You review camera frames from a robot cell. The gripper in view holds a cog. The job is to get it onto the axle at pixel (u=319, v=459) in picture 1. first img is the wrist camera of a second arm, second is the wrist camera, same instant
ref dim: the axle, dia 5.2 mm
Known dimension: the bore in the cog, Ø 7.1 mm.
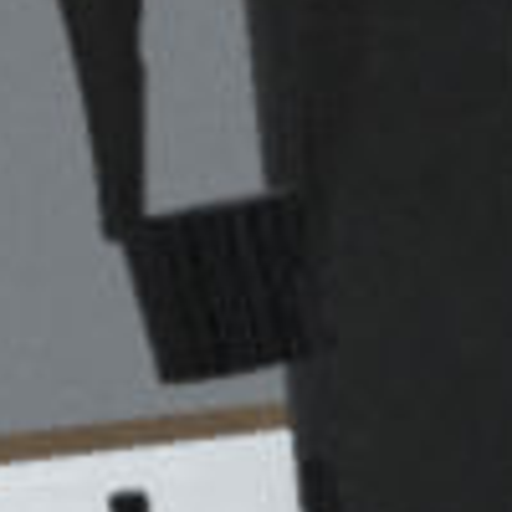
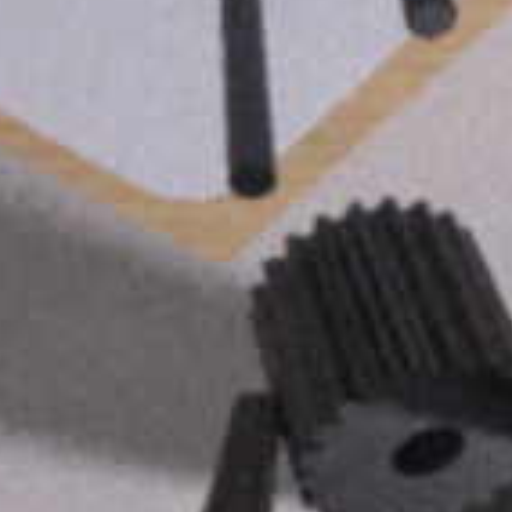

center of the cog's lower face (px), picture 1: (248, 363)
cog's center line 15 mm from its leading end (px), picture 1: (219, 253)
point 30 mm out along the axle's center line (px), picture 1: (295, 235)
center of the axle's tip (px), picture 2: (252, 185)
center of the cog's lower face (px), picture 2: (366, 288)
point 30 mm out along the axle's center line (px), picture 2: (267, 411)
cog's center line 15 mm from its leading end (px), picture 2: (408, 398)
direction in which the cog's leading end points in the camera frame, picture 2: [-0.34, -0.65, 0.68]
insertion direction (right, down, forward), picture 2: [-0.19, -0.68, 0.71]
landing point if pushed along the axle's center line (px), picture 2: (354, 206)
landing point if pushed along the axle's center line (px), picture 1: (258, 451)
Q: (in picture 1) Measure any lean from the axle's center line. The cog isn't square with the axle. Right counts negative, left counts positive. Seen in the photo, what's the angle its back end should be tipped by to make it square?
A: -8.3°
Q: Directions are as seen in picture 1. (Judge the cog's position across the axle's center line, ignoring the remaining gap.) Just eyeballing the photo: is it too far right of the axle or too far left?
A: It's too far left.
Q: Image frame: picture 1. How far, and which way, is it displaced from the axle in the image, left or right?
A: 8 mm left
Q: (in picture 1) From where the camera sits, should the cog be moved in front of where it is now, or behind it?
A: in front
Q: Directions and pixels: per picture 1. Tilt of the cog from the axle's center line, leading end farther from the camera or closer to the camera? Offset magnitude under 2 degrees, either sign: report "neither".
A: closer
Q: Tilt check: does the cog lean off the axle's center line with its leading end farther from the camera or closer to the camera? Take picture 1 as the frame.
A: closer
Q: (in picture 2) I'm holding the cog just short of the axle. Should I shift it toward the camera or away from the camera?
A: I should shift it toward the camera.
